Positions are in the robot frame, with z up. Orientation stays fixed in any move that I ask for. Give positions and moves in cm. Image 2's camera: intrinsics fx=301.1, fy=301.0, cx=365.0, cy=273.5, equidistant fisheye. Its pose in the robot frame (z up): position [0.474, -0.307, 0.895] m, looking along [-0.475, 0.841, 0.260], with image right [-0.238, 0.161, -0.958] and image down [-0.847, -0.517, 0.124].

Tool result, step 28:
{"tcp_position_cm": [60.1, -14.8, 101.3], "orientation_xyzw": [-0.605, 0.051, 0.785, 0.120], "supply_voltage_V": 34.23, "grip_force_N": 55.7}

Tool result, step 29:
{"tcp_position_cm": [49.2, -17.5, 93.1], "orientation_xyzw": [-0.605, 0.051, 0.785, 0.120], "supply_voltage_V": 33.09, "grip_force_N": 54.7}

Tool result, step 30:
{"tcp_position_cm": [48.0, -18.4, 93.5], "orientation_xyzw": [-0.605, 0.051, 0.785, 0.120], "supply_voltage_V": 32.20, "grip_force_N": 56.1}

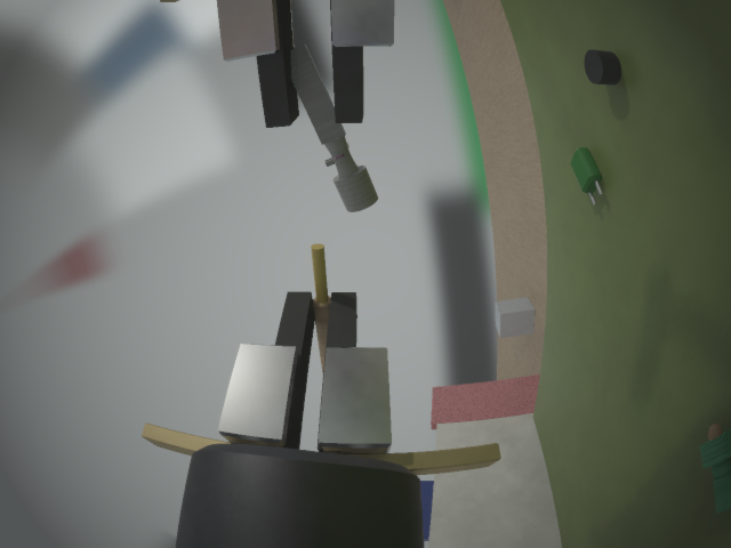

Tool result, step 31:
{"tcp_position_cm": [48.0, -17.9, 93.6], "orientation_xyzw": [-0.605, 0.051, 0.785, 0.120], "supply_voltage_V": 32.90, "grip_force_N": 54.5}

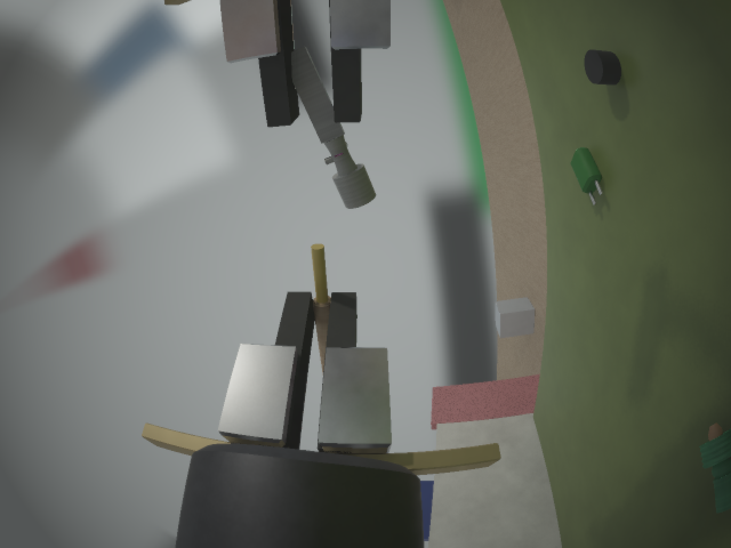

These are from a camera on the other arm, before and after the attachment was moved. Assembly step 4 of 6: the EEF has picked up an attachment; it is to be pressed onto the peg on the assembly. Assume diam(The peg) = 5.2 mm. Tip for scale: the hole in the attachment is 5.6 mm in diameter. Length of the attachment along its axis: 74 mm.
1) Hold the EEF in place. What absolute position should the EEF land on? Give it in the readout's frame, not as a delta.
[48.0, -17.9, 93.6]
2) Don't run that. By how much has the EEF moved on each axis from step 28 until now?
[-12.1, -3.1, -7.7]
